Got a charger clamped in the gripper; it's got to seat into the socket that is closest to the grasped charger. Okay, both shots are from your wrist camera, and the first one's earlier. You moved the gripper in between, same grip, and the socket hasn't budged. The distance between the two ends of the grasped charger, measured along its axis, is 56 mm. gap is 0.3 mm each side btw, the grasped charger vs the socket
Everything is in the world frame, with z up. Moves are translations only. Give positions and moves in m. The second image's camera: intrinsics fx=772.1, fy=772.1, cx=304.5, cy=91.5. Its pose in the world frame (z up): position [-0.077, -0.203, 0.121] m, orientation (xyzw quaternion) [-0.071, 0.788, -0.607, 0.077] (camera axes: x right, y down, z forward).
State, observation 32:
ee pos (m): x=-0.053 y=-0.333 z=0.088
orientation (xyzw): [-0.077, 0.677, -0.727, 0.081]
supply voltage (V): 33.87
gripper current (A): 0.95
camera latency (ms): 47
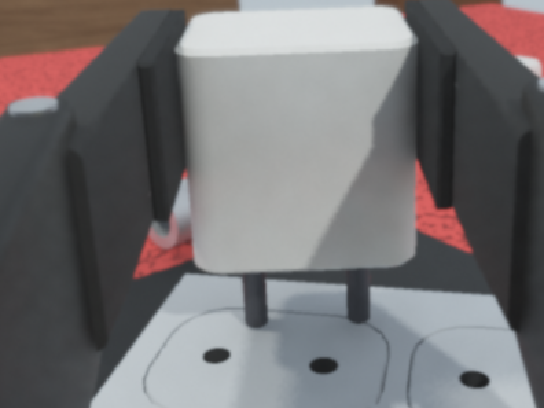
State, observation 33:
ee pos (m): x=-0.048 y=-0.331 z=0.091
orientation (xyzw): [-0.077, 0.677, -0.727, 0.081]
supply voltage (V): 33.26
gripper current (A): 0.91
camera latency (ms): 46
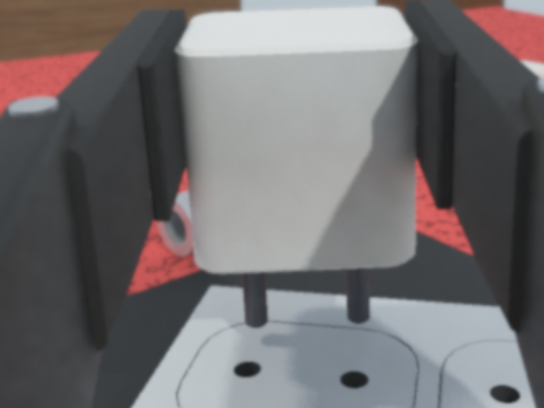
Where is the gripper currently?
x=-0.048 y=-0.331 z=0.091

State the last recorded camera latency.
46 ms

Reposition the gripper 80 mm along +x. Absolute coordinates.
x=0.032 y=-0.331 z=0.091
